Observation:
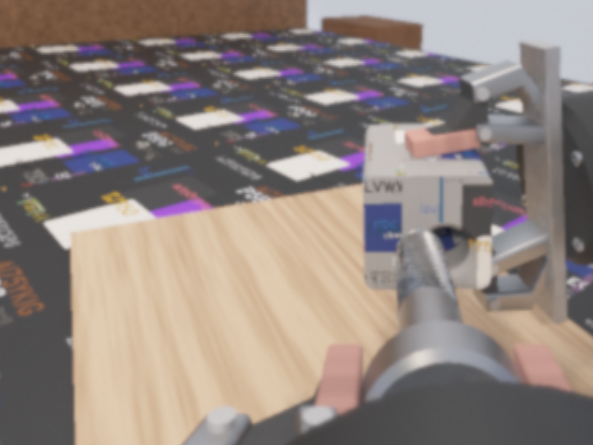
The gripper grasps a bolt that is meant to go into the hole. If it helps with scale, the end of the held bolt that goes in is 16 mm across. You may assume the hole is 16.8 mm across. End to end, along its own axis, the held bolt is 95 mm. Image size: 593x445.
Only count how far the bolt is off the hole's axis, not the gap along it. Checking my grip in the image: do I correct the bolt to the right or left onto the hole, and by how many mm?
Right, 8.8 mm
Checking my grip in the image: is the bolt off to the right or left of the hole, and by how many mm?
Left, 8.8 mm
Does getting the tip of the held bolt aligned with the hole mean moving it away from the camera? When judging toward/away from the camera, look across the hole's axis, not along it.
Yes
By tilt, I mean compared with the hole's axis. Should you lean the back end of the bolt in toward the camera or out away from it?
away
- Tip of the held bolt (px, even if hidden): [419, 251]
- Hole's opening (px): [446, 251]
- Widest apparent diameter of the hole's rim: 49 px
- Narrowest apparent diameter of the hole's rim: 45 px
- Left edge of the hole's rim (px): [422, 255]
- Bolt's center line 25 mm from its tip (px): [423, 280]
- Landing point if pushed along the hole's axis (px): [418, 243]
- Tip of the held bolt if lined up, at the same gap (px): [448, 259]
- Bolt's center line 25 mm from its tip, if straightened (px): [425, 294]
